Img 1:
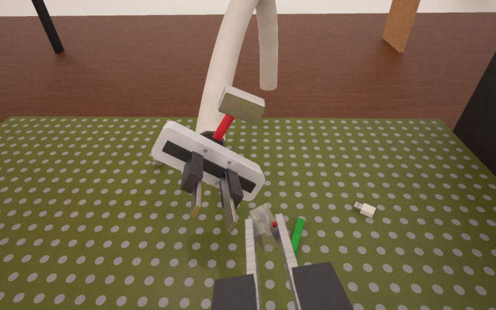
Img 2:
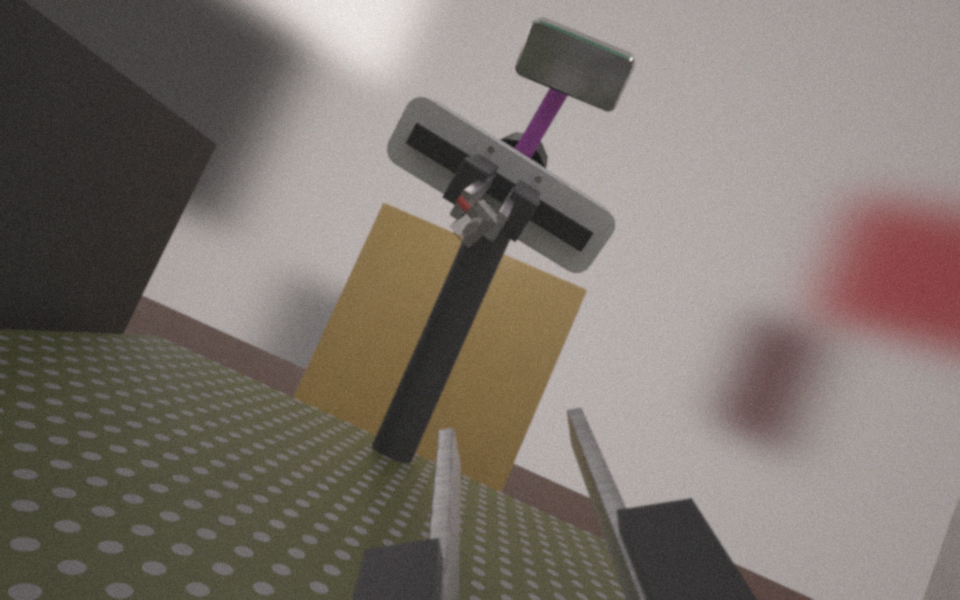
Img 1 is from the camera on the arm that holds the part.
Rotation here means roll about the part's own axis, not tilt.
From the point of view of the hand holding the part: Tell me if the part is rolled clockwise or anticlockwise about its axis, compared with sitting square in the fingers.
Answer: Anticlockwise
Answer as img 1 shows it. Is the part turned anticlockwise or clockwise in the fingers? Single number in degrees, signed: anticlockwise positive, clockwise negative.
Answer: 18.3
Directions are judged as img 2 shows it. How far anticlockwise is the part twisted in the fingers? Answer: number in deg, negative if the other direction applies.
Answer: -18.3
